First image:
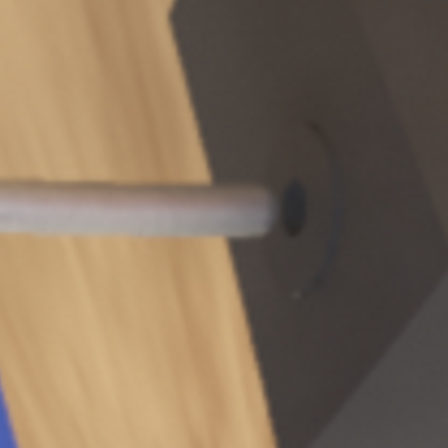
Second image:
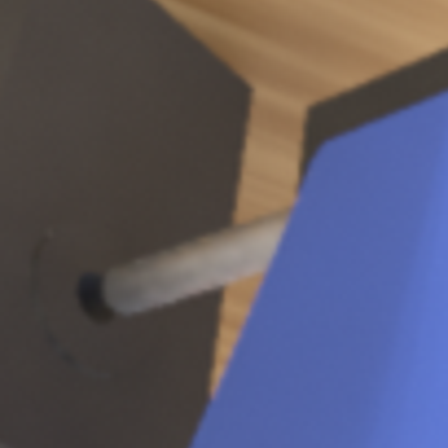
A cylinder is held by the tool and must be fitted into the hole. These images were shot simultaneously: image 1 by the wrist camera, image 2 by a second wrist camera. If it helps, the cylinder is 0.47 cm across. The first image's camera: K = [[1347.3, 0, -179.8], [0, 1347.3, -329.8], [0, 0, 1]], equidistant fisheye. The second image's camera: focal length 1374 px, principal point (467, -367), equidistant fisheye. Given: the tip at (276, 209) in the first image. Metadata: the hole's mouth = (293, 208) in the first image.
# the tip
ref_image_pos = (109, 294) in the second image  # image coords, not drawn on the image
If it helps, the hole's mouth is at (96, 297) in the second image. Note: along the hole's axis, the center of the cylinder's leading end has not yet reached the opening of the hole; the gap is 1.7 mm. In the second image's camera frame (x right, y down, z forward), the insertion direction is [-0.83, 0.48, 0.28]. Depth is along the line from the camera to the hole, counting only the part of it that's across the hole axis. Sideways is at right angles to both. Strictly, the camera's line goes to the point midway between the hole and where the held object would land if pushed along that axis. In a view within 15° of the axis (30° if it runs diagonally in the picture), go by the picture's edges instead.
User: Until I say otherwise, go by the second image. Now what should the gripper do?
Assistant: It's lined up and straight, so slide it straight in.
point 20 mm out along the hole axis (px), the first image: (79, 207)
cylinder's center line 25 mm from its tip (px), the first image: (2, 205)
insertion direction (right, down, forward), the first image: [0.99, 0.11, 0.06]
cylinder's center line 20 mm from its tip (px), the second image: (272, 240)
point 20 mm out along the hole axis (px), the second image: (256, 244)
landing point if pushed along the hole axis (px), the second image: (97, 298)
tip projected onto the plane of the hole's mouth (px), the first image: (294, 209)
